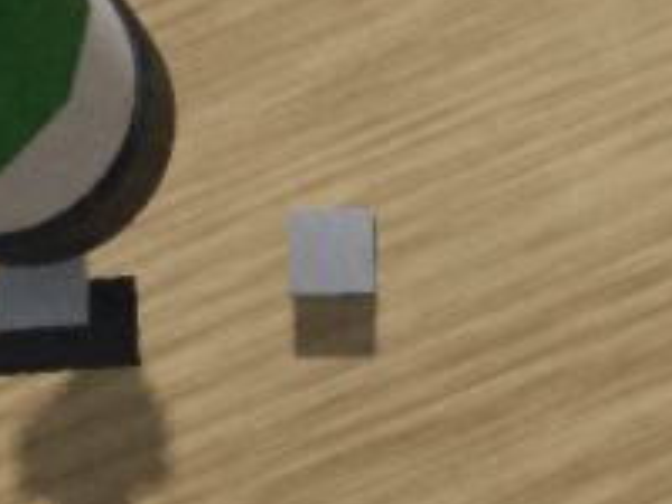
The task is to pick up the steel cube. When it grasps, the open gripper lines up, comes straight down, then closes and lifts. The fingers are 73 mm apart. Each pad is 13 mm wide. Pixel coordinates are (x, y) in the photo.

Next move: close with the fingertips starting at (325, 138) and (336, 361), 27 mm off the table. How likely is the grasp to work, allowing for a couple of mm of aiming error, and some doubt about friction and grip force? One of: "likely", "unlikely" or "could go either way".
could go either way
